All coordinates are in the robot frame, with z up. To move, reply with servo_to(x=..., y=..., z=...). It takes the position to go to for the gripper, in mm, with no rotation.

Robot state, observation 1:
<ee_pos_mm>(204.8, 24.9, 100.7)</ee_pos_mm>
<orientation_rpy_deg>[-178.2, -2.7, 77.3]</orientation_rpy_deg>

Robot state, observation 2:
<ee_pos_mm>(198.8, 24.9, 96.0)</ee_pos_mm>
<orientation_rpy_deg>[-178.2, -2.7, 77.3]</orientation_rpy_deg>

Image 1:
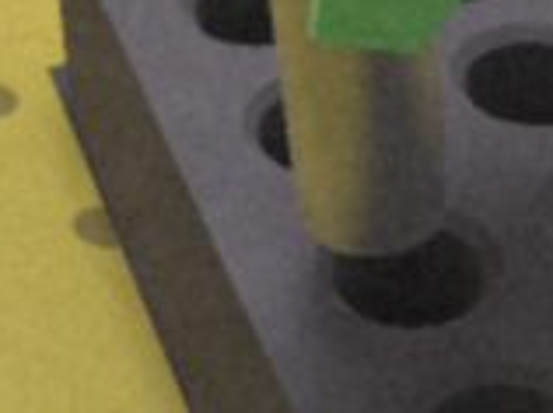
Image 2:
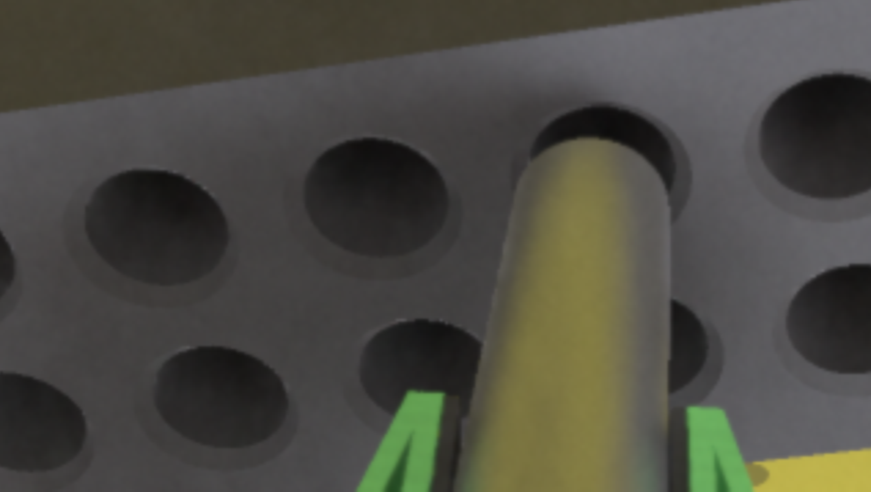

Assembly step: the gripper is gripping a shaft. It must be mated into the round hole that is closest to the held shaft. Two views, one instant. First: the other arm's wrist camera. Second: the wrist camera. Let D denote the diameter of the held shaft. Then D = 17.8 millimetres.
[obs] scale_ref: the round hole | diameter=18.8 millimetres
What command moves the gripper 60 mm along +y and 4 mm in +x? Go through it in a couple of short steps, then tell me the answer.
Now at (198.8, 24.9, 96.0)
Move by (4.0, 60.0, 0.0)
x: 198.8 + 4.0 = 202.8
y: 24.9 + 60.0 = 84.9
z: 96.0 + 0.0 = 96.0
=> servo_to(x=202.8, y=84.9, z=96.0)
